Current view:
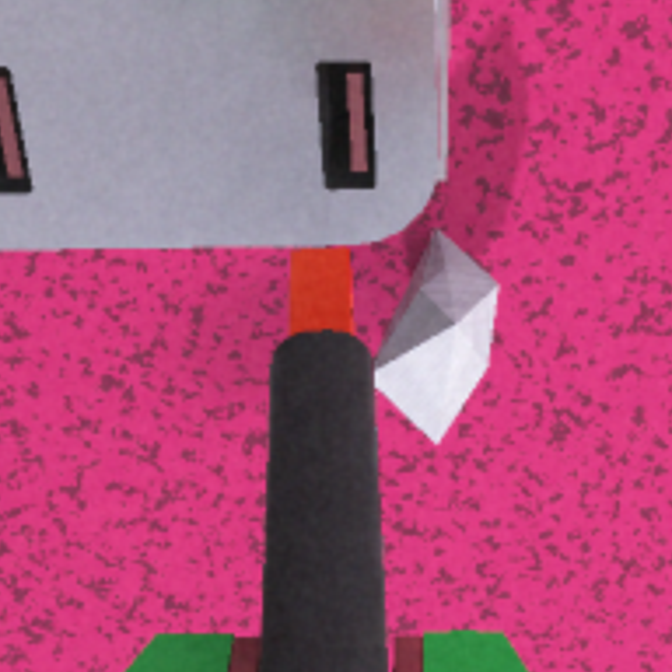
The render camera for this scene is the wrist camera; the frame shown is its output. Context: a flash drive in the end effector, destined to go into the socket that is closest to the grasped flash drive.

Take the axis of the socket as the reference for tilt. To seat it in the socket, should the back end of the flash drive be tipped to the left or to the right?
left

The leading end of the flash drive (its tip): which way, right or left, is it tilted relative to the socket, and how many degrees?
Left, 4°

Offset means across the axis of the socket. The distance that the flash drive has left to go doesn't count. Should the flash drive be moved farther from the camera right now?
No

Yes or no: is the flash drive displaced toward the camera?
No

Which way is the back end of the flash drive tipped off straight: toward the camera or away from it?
The back end is tipped away from the camera.

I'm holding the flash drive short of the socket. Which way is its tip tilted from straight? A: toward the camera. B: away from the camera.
A
